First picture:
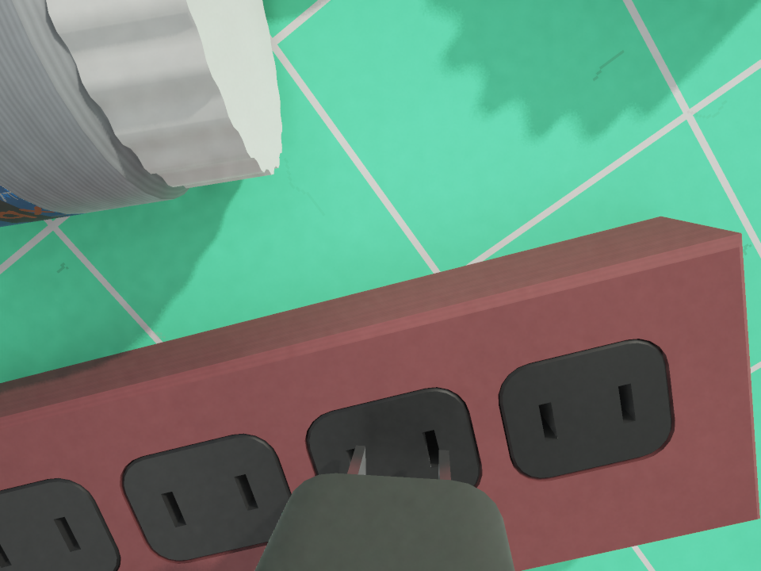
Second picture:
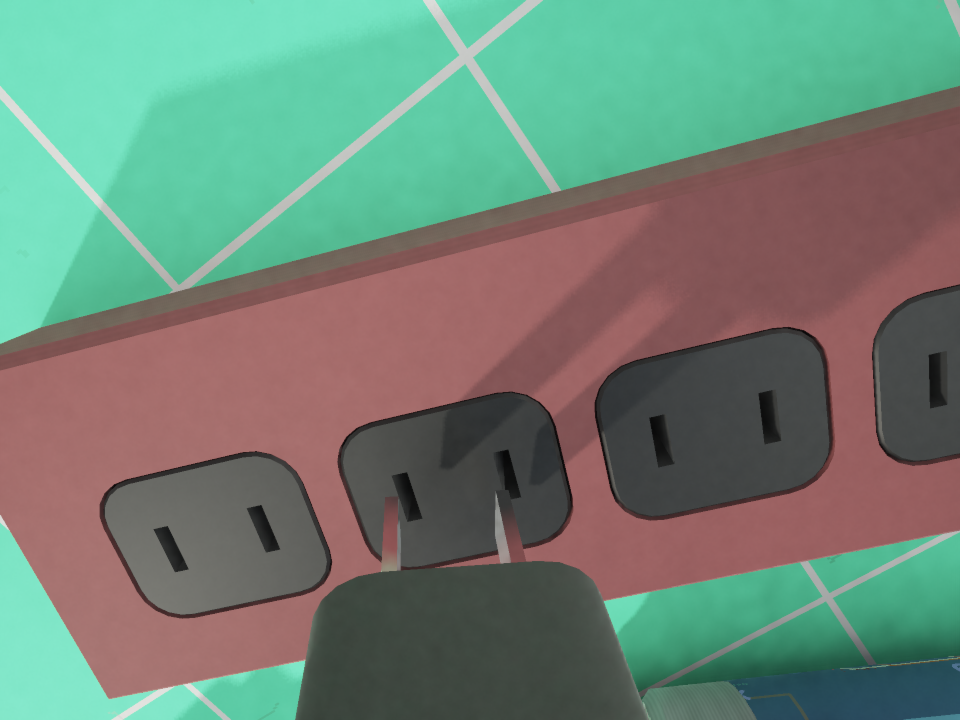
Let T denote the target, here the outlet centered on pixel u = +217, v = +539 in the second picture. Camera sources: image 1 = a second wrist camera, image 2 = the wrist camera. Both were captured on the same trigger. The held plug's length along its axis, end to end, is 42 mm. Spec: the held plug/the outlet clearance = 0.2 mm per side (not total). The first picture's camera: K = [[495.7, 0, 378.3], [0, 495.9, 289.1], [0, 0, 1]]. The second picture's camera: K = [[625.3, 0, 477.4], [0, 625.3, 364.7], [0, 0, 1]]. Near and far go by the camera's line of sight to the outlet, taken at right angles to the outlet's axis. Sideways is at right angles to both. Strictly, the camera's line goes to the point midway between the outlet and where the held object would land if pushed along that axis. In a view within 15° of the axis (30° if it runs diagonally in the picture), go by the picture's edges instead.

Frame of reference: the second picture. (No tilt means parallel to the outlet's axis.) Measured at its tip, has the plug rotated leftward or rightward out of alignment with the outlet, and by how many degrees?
Leftward, 8°
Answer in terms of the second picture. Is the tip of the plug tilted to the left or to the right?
The tip is tilted to the left.
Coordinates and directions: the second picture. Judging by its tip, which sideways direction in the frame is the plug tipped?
Left
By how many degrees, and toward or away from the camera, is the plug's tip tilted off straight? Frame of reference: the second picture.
2 degrees, toward the camera.
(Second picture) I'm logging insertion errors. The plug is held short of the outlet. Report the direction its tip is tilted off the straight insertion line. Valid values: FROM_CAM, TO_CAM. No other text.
TO_CAM
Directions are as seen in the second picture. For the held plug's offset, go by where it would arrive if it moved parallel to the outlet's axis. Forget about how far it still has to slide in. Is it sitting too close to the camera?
Yes
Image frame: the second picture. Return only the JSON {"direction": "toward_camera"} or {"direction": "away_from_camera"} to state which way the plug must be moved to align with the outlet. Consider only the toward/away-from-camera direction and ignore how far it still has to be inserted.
{"direction": "away_from_camera"}
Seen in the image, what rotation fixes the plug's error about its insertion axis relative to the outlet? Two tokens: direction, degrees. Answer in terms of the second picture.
anticlockwise 14
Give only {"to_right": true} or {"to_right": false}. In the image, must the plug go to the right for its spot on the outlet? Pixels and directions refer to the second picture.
{"to_right": false}
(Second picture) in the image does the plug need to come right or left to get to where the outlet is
left
